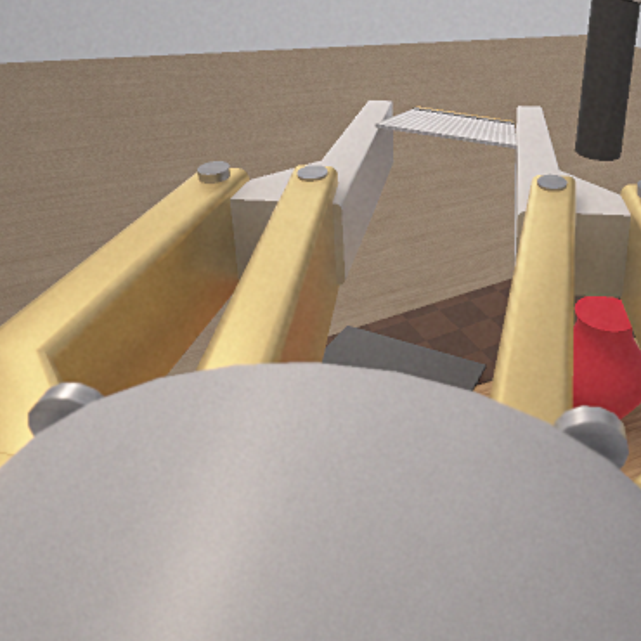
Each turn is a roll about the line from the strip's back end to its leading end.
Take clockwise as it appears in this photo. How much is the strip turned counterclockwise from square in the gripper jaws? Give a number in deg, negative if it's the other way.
-6
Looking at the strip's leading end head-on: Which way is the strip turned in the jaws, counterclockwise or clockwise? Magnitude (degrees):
6 degrees counterclockwise
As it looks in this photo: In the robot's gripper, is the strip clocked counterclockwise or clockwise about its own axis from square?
Clockwise
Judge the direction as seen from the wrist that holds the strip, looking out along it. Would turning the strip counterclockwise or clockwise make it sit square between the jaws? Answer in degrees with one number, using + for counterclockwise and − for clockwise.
6
